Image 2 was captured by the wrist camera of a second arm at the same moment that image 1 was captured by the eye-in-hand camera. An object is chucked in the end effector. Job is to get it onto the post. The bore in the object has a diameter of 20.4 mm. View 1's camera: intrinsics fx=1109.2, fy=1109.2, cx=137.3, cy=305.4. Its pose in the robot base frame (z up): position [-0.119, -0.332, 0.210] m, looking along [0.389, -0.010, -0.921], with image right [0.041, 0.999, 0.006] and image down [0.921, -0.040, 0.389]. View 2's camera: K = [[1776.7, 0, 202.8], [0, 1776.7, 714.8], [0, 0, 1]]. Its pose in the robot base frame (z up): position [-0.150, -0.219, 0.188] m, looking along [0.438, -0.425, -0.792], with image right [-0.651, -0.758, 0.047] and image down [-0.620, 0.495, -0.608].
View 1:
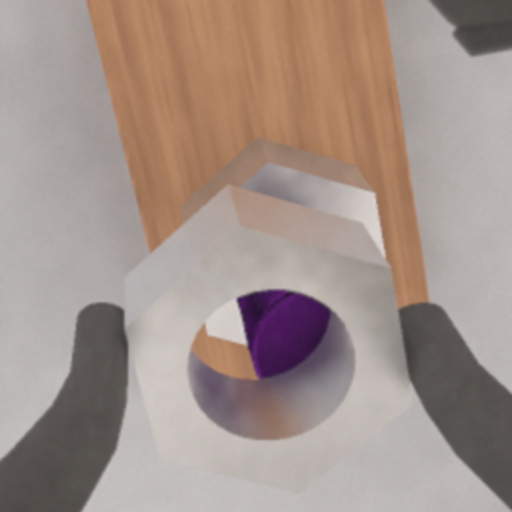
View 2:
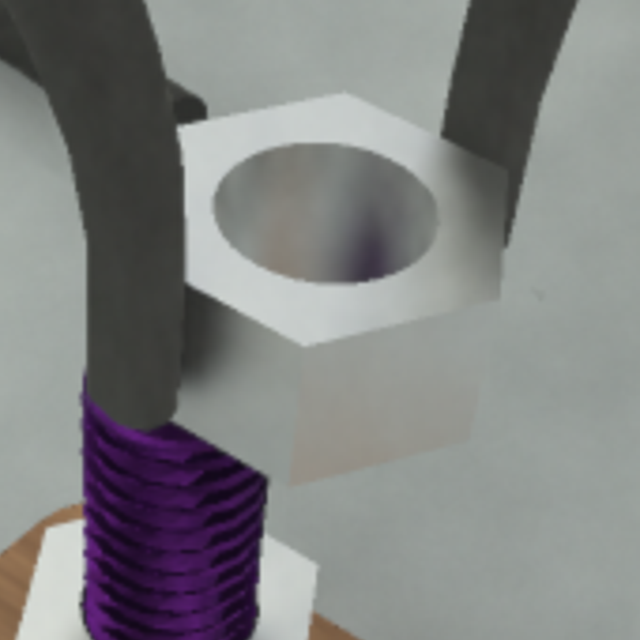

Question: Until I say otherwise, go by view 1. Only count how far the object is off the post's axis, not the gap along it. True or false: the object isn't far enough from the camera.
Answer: True
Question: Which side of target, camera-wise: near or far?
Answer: Near.
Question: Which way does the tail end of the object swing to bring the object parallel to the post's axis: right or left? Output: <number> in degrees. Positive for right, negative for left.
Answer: 0
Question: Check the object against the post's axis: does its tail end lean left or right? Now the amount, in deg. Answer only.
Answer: 0°
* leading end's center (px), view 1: (255, 311)
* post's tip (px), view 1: (321, 352)
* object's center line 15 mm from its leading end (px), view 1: (269, 359)
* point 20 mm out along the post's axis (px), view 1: (346, 421)
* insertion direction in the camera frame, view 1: [-0.01, -0.39, 0.92]
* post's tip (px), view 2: (180, 377)
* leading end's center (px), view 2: (309, 355)
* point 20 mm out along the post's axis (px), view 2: (189, 207)
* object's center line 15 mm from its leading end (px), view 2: (324, 228)
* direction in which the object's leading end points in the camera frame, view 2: [-0.04, 0.60, 0.80]
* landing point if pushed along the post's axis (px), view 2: (306, 380)
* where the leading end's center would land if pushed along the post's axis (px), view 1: (253, 302)
